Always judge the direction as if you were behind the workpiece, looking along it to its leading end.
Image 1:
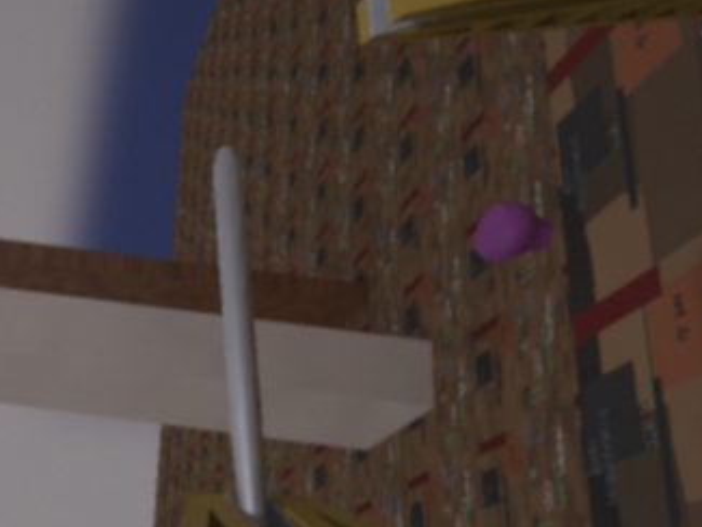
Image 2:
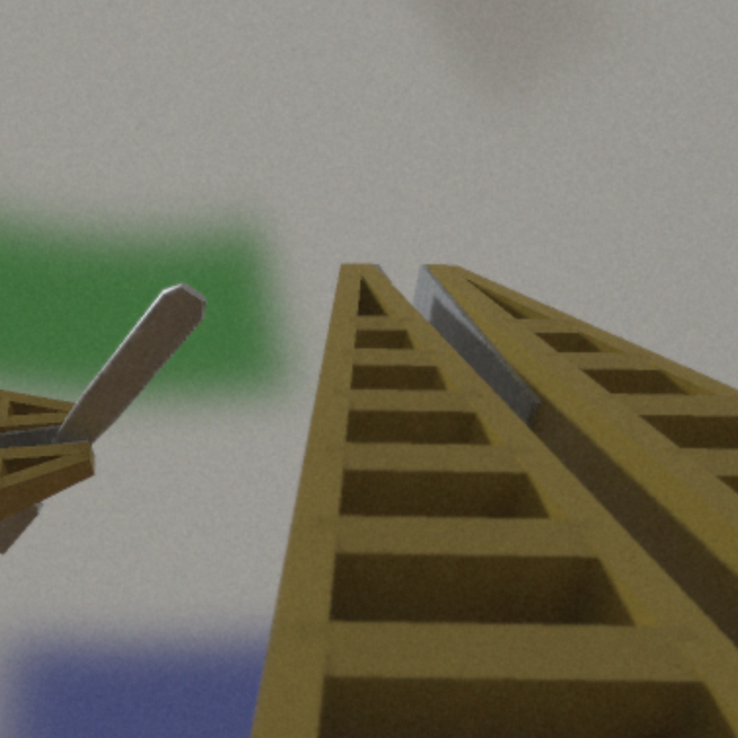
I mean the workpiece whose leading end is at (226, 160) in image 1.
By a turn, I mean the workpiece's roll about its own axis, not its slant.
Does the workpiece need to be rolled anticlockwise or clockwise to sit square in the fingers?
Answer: Clockwise
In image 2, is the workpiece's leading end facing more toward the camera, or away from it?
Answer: Toward
